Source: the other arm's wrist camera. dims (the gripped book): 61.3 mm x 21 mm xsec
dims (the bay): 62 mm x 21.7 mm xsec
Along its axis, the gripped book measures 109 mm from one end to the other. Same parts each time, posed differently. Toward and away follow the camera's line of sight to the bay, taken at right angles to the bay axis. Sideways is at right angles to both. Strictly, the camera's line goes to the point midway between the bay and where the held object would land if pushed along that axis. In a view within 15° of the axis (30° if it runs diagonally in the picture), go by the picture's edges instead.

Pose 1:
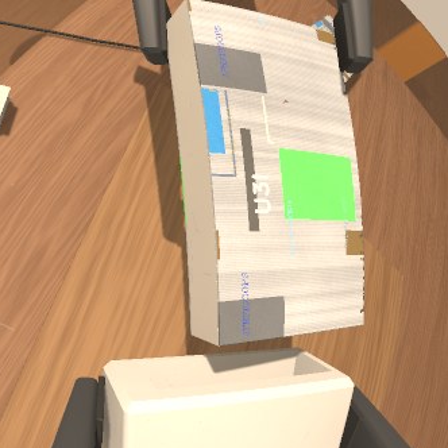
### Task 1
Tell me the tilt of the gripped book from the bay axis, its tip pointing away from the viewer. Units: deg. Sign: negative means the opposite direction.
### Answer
-4

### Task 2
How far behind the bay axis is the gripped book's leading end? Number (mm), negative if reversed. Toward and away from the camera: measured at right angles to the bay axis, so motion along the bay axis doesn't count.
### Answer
+15.2
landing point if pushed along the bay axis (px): [278, 356]

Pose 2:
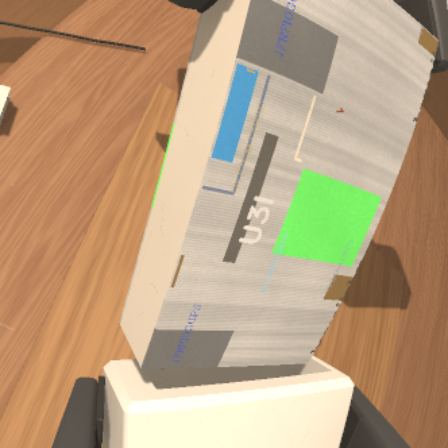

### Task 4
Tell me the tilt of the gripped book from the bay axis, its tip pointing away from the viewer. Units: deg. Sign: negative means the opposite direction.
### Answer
+14

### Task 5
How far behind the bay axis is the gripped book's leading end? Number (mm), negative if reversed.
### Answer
-3.4
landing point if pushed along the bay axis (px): [218, 369]
